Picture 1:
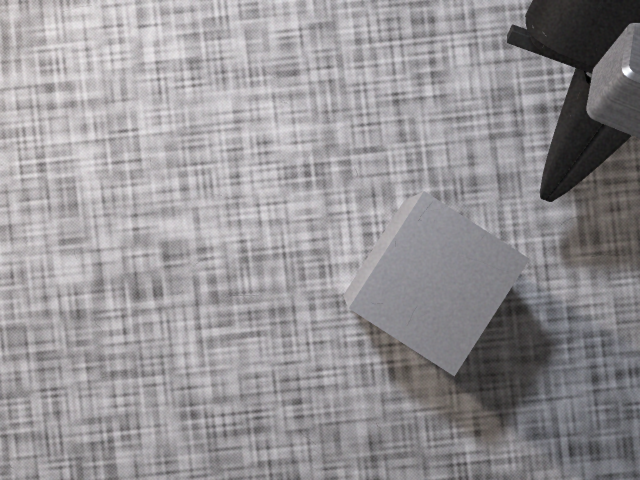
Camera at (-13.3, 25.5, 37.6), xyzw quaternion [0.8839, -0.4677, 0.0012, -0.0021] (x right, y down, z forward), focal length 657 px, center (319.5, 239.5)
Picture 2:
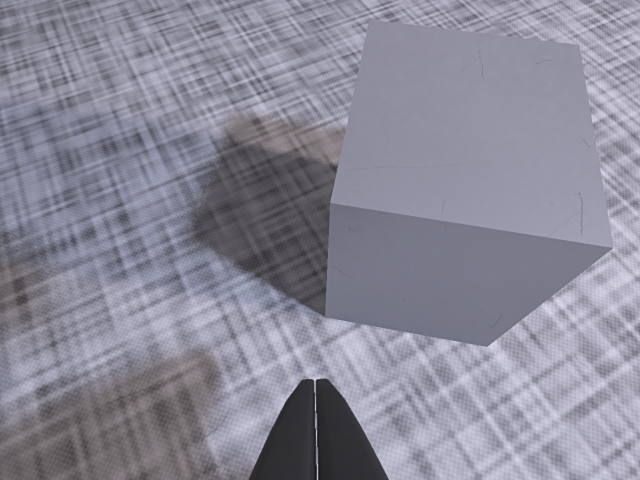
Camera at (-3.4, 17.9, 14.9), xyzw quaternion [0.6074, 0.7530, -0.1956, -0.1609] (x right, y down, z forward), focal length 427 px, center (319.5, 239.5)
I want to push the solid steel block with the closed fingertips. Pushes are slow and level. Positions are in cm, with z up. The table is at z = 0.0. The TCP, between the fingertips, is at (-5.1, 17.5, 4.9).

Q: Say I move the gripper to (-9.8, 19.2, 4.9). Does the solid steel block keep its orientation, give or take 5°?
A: Yes.

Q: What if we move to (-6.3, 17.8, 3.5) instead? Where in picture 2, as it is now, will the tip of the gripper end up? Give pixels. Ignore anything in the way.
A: (334, 352)

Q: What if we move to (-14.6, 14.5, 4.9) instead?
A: (288, 83)

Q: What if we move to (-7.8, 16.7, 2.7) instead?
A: (309, 304)

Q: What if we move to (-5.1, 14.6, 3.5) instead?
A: (207, 372)

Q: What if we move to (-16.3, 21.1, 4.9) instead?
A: (488, 77)

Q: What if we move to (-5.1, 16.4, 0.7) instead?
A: (281, 404)

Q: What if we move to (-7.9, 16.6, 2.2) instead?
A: (307, 306)
